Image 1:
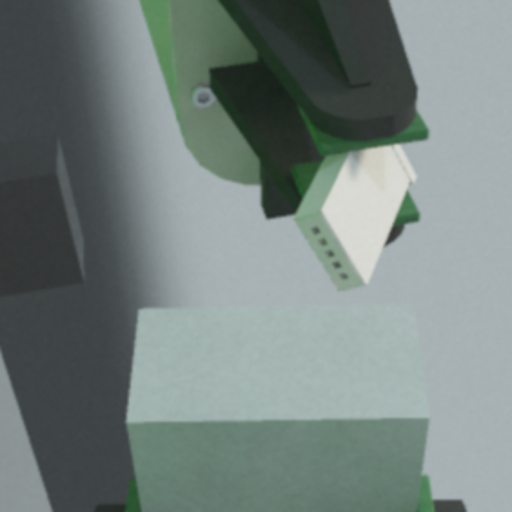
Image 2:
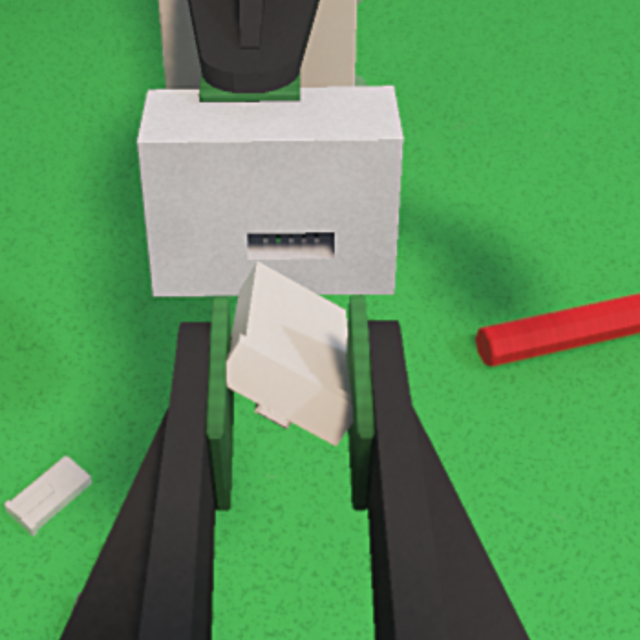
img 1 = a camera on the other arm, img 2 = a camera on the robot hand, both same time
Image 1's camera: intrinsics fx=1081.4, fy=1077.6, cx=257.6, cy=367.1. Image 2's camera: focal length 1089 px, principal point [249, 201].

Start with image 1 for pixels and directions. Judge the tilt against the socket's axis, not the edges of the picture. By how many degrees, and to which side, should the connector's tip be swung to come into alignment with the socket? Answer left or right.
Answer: 19 degrees, right
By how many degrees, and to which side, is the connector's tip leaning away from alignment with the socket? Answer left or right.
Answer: 19 degrees, left
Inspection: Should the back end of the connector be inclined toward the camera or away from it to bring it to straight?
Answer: The back end should be inclined 2° toward the camera.
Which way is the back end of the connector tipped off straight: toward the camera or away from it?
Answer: The back end is tipped away from the camera.
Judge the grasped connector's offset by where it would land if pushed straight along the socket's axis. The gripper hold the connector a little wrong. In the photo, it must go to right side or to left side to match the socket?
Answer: Left side
